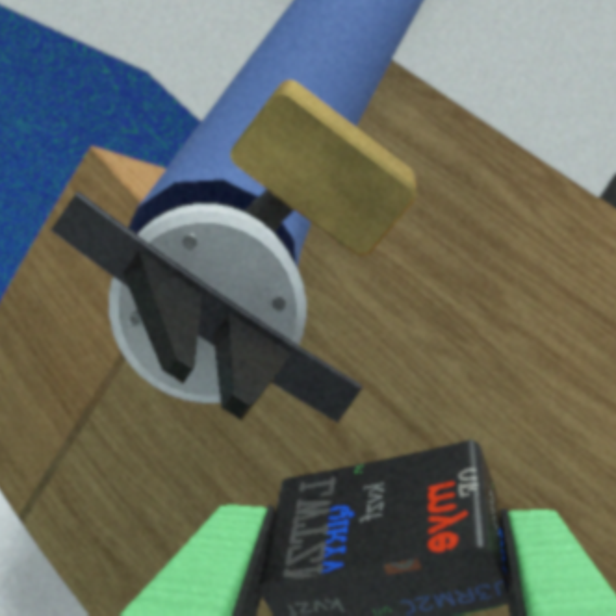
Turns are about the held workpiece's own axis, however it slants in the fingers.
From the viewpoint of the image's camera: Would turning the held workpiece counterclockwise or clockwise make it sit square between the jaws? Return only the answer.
clockwise

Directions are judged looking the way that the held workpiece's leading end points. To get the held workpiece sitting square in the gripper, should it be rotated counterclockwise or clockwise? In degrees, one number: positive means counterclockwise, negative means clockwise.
-17

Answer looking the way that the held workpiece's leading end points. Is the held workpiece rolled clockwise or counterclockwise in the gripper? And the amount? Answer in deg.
counterclockwise, 17°

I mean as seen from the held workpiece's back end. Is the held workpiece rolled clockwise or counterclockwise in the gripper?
counterclockwise
